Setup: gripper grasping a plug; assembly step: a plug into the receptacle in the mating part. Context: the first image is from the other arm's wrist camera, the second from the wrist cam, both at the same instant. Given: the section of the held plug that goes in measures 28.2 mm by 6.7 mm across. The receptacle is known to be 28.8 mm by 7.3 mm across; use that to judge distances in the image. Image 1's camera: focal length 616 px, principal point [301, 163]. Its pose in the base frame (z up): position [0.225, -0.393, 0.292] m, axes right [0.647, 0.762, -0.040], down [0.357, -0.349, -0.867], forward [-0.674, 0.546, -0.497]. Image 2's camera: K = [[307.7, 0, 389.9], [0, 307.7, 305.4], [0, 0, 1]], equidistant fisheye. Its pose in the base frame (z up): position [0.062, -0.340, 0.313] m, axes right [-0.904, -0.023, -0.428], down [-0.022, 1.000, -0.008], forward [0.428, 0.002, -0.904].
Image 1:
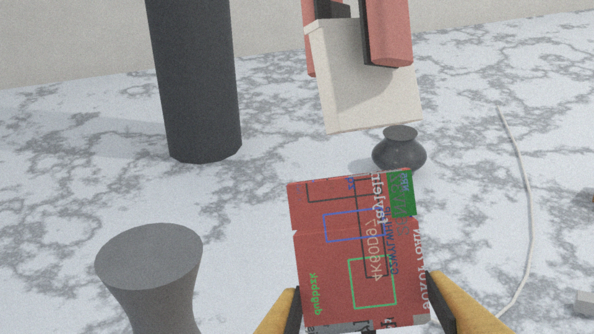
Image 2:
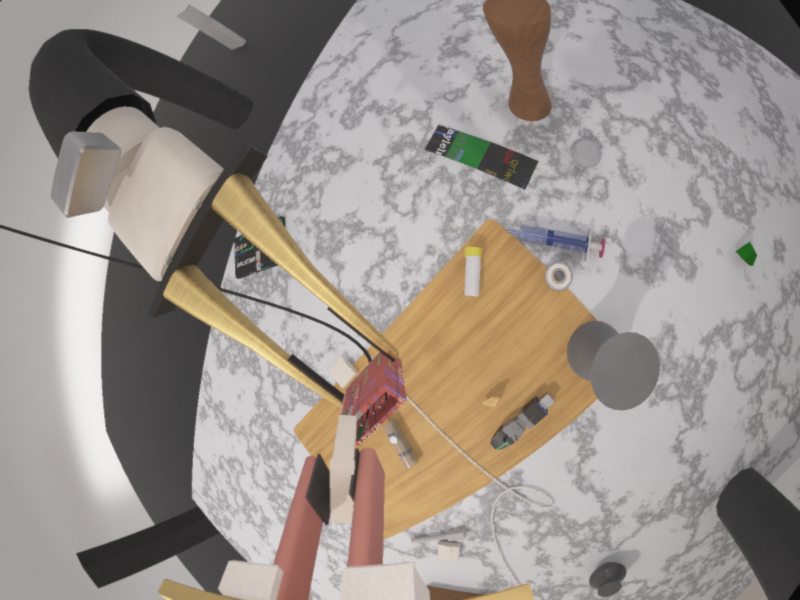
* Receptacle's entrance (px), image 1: [347, 175]
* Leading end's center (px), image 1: [376, 127]
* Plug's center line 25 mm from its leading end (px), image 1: [359, 34]
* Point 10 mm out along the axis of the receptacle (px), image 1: [343, 139]
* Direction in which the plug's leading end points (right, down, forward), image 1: [0.18, 0.98, -0.01]
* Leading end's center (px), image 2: [346, 444]
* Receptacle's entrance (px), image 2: [370, 418]
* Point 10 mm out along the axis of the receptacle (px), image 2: [369, 432]
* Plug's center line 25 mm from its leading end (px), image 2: [342, 488]
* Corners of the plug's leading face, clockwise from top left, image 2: [339, 414], [357, 415], [354, 469], [338, 468]
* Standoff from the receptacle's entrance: 0.012 m
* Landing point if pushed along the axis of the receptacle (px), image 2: [349, 426]
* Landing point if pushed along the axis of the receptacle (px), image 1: [382, 171]
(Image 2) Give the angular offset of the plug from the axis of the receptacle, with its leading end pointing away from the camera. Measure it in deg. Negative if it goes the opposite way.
2
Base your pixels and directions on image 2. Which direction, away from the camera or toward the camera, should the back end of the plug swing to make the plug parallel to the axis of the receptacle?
Away
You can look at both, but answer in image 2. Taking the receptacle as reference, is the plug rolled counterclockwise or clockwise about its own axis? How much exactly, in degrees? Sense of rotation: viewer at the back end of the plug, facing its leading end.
Counterclockwise, 34°
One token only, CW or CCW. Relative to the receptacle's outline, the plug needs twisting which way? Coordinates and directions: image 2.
CW
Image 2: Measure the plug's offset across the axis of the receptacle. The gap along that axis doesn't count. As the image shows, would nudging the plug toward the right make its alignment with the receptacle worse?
No
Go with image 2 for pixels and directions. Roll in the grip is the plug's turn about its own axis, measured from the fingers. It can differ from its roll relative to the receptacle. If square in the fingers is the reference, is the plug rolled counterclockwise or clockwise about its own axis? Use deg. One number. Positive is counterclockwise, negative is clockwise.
-21
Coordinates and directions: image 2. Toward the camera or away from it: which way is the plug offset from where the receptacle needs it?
Away
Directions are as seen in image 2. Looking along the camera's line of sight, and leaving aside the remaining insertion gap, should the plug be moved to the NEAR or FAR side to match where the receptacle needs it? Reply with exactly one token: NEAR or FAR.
NEAR
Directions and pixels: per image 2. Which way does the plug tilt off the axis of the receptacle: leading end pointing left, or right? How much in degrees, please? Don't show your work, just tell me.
Left, 1°
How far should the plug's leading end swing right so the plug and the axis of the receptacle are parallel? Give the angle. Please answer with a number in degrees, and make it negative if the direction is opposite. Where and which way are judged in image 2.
1
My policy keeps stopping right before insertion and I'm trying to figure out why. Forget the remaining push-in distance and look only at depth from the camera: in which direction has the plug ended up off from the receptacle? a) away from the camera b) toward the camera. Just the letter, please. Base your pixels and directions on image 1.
b
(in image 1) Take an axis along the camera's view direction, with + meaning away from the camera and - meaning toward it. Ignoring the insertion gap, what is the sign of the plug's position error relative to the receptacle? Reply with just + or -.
-
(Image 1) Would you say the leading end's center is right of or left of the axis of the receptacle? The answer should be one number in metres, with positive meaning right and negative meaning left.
0.009
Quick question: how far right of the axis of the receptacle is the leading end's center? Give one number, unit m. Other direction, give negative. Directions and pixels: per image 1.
0.009
